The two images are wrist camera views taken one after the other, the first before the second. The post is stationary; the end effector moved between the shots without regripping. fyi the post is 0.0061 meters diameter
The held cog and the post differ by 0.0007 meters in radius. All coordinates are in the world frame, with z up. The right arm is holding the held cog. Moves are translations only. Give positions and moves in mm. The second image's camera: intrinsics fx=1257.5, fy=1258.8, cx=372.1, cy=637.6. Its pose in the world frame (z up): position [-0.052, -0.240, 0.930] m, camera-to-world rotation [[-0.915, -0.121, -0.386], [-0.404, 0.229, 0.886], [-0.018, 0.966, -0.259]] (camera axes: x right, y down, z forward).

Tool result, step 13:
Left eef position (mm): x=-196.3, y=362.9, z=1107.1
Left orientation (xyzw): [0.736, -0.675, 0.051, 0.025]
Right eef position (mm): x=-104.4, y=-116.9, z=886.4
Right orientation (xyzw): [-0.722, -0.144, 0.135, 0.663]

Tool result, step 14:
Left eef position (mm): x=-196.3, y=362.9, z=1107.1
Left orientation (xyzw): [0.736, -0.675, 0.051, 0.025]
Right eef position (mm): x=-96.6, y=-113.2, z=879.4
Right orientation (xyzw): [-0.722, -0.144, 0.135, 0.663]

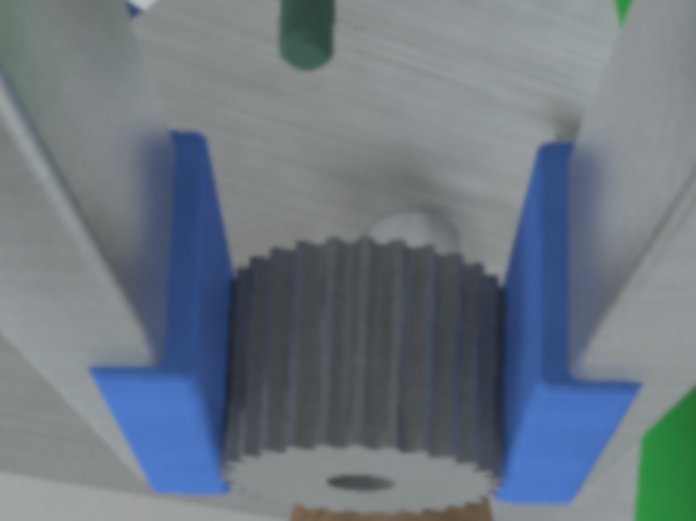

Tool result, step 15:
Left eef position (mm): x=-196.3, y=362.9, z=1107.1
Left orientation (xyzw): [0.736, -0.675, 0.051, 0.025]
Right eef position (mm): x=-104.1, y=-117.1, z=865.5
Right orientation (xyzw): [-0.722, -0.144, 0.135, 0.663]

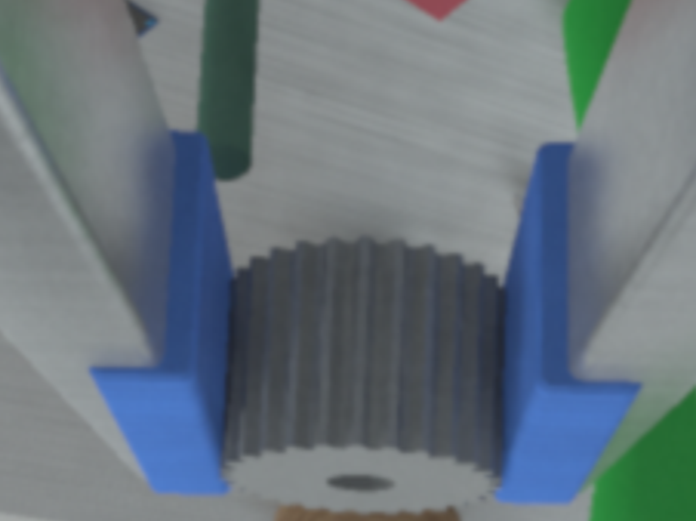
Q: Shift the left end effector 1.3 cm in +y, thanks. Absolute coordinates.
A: x=-196.3, y=375.9, z=1107.1
